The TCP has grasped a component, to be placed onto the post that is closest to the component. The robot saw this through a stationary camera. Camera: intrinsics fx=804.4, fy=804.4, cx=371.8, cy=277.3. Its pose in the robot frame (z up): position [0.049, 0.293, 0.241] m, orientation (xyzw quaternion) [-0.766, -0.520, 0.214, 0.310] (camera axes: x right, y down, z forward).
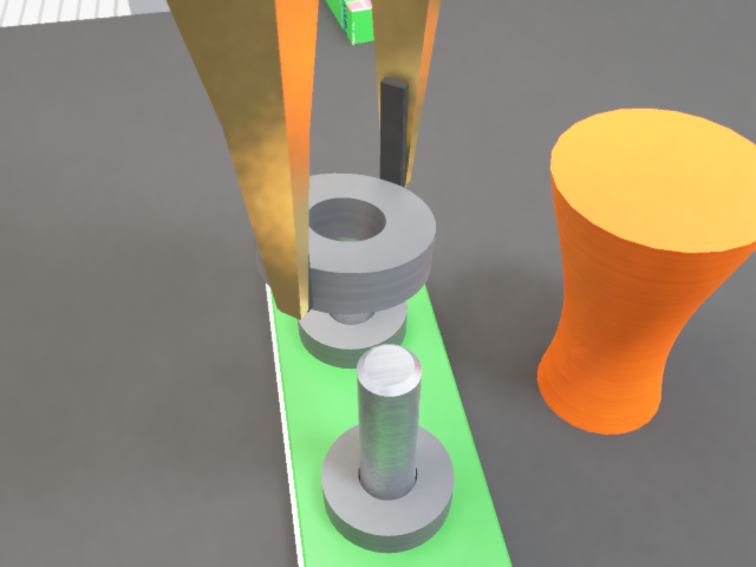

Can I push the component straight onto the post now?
Not yet. Tilt the component's tail end 4° to the left and 8° nearer to the camera, pivoting on its lower end. Move the component 10.6 mm to the right and 5.5 mm nearer to the camera. Then guide it straight on.
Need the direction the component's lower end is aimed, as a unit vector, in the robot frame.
[0.11, -0.12, -0.99]
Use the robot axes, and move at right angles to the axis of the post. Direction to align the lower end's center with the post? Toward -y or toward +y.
+y
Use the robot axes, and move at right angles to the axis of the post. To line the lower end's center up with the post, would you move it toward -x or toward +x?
+x
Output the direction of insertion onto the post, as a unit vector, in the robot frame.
[0.00, 0.00, -1.00]
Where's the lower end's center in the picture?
(343, 259)
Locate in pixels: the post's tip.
(389, 364)
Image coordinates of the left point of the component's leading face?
(256, 255)
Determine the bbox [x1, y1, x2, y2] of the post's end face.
[364, 345, 414, 384]
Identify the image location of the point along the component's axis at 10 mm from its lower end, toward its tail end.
(346, 223)
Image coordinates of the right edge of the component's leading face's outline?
(429, 263)
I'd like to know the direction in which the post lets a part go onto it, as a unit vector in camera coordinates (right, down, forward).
[0.01, 0.70, 0.72]
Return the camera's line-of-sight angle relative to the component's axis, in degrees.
54
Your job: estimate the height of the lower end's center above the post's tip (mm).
32.2
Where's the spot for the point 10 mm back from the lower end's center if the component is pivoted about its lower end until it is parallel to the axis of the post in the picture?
(342, 227)
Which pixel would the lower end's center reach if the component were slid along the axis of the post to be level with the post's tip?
(347, 348)
